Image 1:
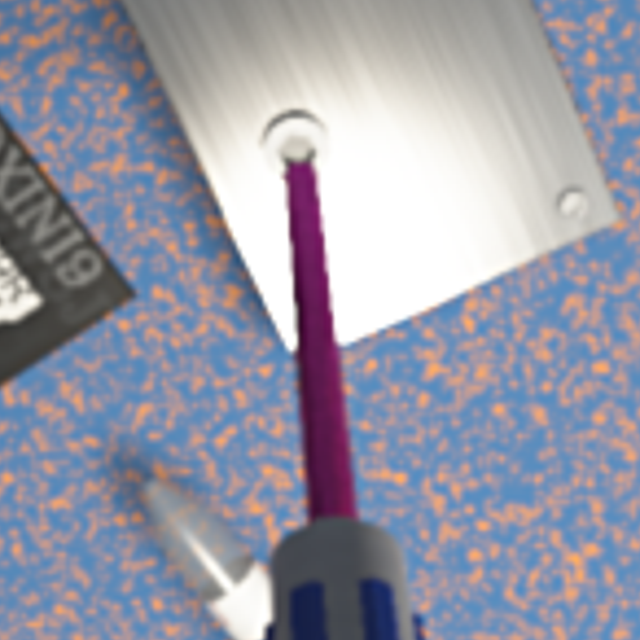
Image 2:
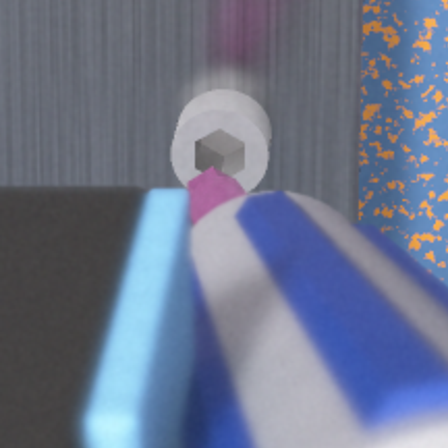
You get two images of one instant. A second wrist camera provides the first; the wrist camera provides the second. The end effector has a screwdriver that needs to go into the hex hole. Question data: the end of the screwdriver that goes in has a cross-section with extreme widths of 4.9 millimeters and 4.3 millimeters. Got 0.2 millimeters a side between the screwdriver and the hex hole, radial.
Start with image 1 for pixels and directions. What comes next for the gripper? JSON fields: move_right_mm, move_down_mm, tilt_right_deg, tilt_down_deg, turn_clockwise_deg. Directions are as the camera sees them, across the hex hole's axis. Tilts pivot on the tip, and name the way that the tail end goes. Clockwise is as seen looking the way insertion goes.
{"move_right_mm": -0.1, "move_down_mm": -0.5, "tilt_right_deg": -1, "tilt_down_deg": -20, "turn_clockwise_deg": 1}
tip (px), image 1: (301, 174)
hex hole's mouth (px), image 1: (297, 152)
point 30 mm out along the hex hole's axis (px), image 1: (307, 214)
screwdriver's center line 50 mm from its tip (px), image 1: (327, 466)
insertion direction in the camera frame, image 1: [0.00, -0.28, 0.96]
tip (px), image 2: (212, 194)
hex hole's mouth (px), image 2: (219, 155)
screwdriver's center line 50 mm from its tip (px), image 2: (255, 272)
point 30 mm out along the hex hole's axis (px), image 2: (188, 309)
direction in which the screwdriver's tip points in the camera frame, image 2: [-0.14, 0.08, 0.99]
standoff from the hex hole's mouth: 10 mm
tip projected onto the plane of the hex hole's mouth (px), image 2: (221, 150)
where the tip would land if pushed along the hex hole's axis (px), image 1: (298, 156)
